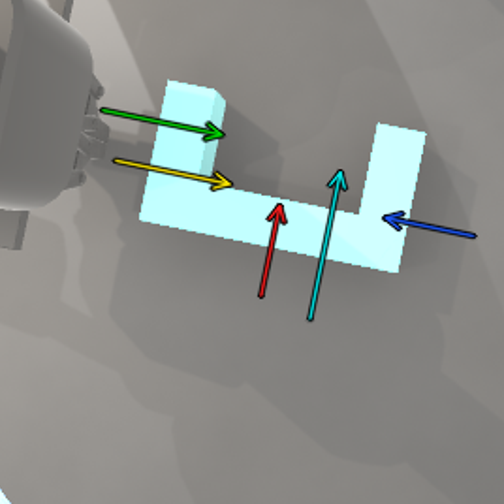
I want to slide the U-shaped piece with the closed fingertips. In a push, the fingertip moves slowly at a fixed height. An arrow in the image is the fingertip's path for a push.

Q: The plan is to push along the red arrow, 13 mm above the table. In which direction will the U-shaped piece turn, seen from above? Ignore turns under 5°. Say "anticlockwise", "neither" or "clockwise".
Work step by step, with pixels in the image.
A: The push goes from (261, 296) to (279, 205).
In the image, it goes mostly up.
The center of mass is at (281, 195).
The push's line passes through the center of mass.
Pushing up, through the center of mass, slides it with almost no turn.
Answer: neither
